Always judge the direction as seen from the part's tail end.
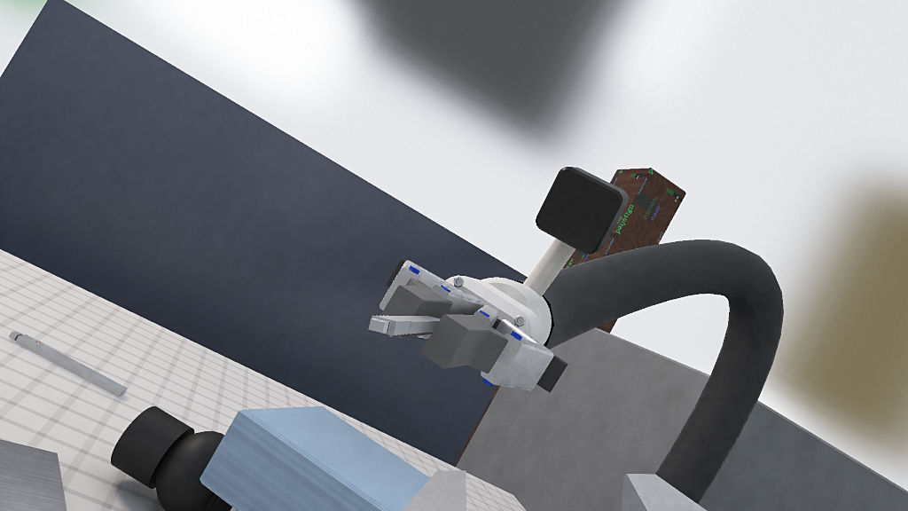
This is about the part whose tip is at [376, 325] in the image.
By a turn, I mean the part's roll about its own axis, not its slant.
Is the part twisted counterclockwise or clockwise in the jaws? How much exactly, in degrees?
19° clockwise
